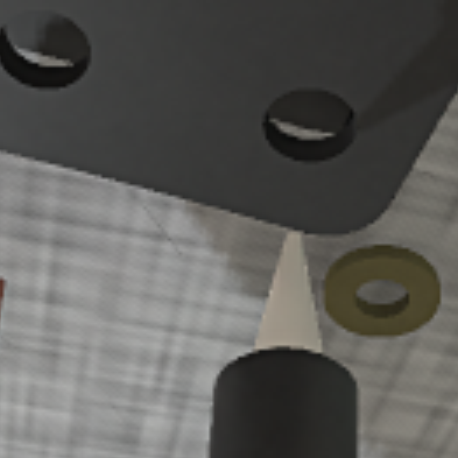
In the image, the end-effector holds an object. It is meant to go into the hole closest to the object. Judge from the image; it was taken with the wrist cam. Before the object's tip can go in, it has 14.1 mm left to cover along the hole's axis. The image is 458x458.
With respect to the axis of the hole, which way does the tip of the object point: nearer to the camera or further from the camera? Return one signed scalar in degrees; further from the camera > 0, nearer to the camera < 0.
-1
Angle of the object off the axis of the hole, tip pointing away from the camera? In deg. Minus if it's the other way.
-1
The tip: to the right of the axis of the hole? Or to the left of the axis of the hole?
Left
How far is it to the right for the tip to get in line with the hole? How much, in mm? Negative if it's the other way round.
1.9
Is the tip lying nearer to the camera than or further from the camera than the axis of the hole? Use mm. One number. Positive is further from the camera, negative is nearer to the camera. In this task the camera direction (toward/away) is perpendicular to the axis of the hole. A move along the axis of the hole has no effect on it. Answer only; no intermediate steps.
10.3
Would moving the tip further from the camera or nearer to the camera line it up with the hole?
Nearer
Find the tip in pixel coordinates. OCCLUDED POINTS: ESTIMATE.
(293, 237)
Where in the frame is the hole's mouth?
(310, 126)
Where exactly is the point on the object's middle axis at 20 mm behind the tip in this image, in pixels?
(288, 339)
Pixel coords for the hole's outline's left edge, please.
(262, 124)
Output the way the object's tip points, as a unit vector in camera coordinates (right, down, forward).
[0.03, -0.82, 0.57]
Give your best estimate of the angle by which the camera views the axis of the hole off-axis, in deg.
38 degrees
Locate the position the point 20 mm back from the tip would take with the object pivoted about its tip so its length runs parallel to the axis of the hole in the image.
(289, 337)
